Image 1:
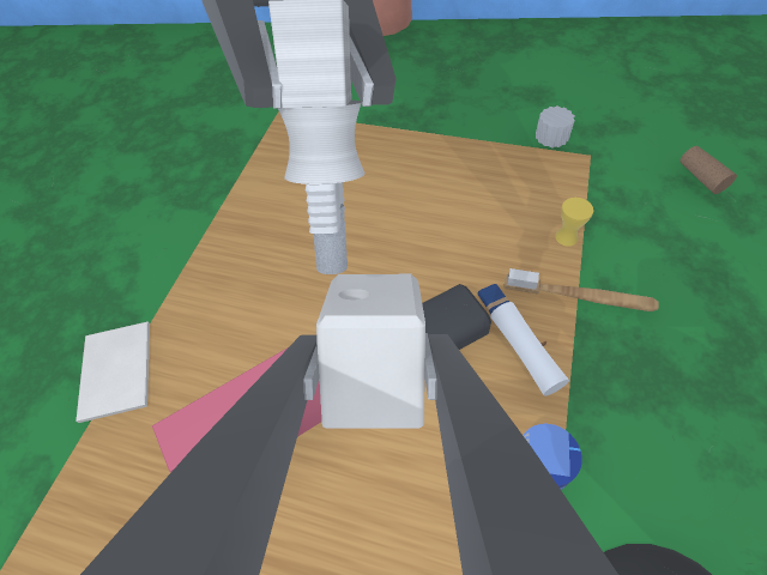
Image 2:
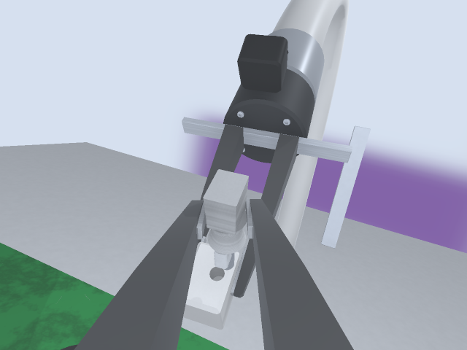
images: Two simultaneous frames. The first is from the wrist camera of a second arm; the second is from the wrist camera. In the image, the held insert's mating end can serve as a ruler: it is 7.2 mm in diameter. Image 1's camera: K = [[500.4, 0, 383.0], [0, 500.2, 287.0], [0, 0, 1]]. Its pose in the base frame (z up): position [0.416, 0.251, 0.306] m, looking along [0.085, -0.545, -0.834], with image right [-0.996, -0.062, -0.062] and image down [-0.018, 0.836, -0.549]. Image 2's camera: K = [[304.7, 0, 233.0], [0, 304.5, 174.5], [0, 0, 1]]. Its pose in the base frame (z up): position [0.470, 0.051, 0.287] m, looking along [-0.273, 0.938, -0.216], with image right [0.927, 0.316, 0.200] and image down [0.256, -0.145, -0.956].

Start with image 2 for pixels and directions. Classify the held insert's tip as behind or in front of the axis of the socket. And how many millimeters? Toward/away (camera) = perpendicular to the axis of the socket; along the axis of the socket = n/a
Behind, 0.7 mm

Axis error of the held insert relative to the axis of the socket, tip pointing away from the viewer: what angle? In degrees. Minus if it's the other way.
-4.9

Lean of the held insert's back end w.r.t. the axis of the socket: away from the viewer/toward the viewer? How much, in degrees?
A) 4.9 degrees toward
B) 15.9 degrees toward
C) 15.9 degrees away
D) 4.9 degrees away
D

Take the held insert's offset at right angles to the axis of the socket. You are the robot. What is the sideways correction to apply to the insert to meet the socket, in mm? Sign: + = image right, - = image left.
-5.6 mm

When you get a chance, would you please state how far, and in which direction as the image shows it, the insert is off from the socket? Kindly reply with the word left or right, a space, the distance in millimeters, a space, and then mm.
right 5.6 mm
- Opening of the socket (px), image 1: (354, 294)
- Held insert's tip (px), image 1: (332, 268)
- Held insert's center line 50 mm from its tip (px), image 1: (313, 26)
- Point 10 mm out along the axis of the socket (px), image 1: (353, 254)
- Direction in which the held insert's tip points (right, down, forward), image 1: [0.03, 0.91, 0.42]
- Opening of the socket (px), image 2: (217, 273)
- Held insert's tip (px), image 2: (227, 263)
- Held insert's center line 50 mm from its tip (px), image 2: (226, 193)
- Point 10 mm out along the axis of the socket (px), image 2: (215, 264)
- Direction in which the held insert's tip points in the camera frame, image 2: [-0.01, 0.74, 0.68]
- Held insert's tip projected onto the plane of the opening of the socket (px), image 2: (227, 270)
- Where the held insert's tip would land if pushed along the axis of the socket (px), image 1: (333, 299)
